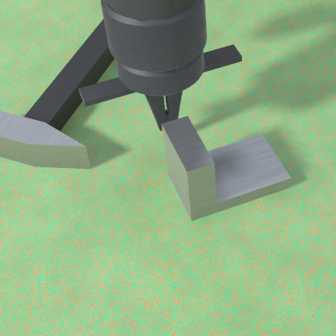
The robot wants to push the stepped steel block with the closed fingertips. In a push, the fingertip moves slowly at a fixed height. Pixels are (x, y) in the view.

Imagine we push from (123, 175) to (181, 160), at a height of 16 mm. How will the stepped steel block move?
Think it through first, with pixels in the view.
In the view, it goes mostly right.
The center of mass is at (209, 169).
The push's line passes above the center of mass.
Pushing right, above the center of mass, turns it clockwise.
Answer: It slides, and turns clockwise by about 25° (seen from above).
